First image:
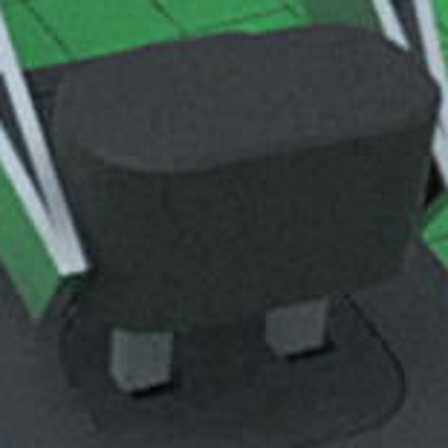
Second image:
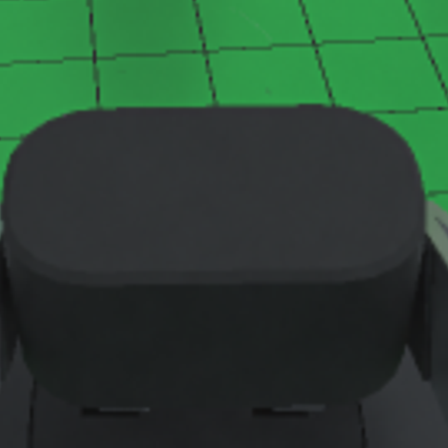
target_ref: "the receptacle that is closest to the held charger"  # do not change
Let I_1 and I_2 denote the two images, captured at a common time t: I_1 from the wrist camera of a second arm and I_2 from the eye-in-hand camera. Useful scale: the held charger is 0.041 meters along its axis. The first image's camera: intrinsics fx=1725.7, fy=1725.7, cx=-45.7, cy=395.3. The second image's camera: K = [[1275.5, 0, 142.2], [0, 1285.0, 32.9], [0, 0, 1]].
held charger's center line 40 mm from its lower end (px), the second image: [211, 188]
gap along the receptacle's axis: 0.5 mm
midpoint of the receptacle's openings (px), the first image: [230, 362]
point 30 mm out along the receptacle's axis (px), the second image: [197, 232]
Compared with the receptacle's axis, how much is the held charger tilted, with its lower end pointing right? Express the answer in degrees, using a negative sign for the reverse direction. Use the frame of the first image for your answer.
2
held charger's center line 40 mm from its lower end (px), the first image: [249, 93]
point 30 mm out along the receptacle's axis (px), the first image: [261, 181]
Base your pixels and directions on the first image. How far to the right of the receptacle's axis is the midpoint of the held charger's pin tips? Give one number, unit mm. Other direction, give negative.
-1.8
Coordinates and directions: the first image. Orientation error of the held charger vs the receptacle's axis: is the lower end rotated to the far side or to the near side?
near side
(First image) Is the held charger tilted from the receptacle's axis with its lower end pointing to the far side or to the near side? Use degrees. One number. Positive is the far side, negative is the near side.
-5
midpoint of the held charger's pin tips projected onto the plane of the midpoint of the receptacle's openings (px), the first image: [216, 364]
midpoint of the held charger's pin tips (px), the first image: [216, 361]
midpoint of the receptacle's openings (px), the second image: [195, 399]
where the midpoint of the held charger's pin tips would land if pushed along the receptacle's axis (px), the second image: [211, 401]
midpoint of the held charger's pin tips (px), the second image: [211, 398]
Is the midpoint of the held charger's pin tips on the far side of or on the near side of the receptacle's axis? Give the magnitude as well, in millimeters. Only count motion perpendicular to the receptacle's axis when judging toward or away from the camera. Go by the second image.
near side, 0.2 mm
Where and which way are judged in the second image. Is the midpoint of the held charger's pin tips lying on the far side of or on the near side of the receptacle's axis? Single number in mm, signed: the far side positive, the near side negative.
-0.2
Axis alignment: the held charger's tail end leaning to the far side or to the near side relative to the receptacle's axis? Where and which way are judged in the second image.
near side
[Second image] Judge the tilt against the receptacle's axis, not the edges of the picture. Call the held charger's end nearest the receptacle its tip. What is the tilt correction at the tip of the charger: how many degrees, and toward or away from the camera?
5° toward the camera
